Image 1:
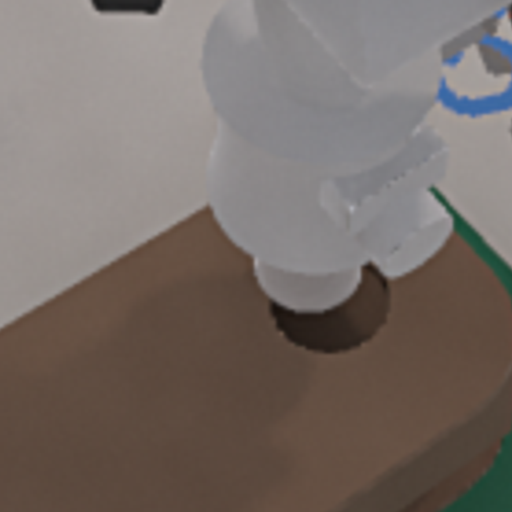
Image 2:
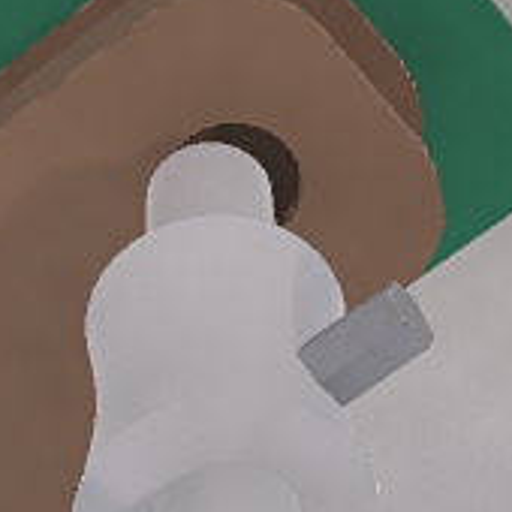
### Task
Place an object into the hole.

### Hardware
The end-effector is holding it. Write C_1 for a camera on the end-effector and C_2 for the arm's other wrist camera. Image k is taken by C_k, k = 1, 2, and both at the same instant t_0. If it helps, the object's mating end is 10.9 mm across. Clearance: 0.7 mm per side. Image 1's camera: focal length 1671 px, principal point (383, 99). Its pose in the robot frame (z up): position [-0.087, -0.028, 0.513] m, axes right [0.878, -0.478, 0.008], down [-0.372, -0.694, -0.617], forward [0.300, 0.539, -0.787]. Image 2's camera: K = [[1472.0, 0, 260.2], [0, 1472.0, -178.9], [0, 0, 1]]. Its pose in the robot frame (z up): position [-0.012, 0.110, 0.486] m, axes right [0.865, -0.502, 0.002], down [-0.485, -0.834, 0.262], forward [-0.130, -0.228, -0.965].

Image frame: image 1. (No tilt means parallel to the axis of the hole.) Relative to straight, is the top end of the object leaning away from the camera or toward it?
It leans 5 degrees toward the camera.

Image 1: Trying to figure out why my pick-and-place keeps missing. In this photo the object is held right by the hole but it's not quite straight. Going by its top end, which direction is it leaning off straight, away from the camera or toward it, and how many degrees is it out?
Toward the camera, 5°

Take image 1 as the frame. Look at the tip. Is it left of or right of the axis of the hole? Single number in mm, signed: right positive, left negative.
-2

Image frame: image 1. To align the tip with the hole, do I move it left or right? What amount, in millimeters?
right, 2 mm

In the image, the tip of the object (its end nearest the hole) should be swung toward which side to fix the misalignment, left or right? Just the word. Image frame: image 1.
right

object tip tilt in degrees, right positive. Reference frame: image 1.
-3

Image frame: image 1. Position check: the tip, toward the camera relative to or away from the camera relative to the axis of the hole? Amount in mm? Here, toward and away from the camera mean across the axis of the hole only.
away, 2 mm

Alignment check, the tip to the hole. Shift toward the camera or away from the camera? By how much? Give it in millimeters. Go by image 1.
toward, 2 mm
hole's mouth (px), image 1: (329, 299)
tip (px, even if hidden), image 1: (308, 265)
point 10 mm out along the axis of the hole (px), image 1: (328, 246)
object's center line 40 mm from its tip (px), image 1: (323, 36)
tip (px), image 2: (209, 193)
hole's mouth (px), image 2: (233, 185)
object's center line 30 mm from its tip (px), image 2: (222, 445)
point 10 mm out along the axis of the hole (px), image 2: (232, 244)
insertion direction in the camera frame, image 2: [0.00, -0.26, 0.96]
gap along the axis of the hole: 4 mm
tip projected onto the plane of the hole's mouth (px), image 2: (210, 171)
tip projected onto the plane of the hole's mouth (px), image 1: (309, 286)
